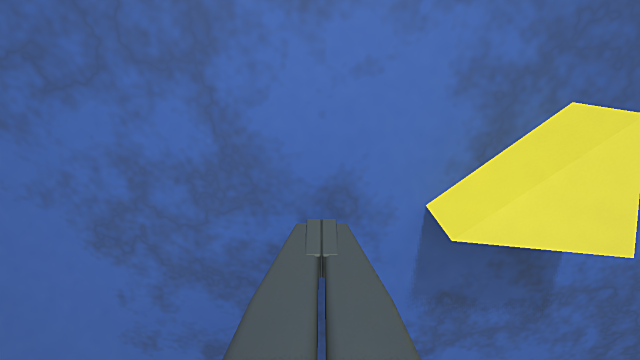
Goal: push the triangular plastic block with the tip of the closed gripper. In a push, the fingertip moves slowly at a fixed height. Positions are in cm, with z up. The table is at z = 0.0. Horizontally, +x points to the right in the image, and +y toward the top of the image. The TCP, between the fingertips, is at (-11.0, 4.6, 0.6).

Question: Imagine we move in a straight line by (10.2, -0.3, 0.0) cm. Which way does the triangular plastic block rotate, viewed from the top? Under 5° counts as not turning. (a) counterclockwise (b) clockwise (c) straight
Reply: c
